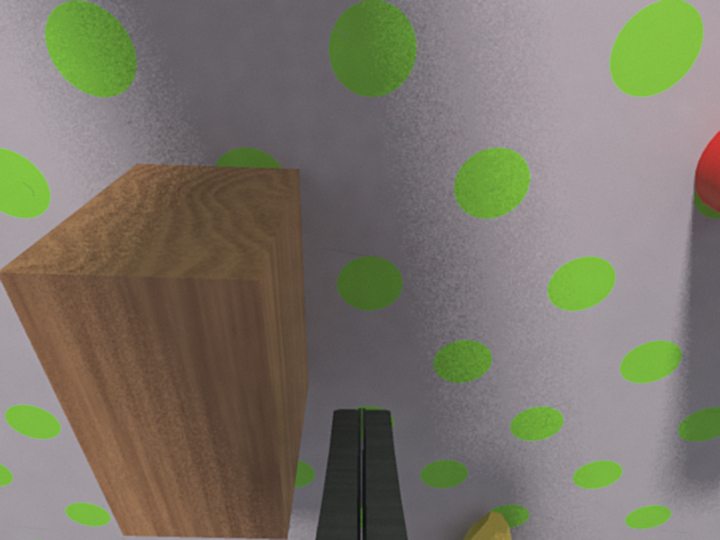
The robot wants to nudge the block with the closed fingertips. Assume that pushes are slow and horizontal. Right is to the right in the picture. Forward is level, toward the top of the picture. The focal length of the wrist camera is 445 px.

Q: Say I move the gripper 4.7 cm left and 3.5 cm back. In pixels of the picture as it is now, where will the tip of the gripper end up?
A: (205, 492)

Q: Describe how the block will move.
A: It slides, and turns clockwise by about 30° (seen from above).

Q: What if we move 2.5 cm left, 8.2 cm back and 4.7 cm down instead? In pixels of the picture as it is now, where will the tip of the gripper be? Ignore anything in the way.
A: (305, 453)

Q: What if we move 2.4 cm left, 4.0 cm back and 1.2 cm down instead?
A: (288, 467)

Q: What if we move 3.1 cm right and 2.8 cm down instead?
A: (462, 343)
